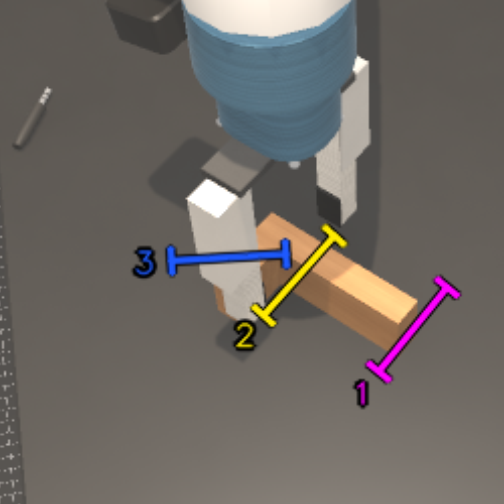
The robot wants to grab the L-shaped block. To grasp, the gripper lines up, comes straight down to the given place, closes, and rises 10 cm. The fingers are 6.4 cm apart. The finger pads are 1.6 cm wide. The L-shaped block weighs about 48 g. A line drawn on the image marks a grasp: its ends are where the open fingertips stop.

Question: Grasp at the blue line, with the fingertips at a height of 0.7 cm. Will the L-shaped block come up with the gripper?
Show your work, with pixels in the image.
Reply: Open fingertips: [171, 260] and [285, 253]
Way in: a finger hits the L-shaped block at [285, 221].
Answer: No.
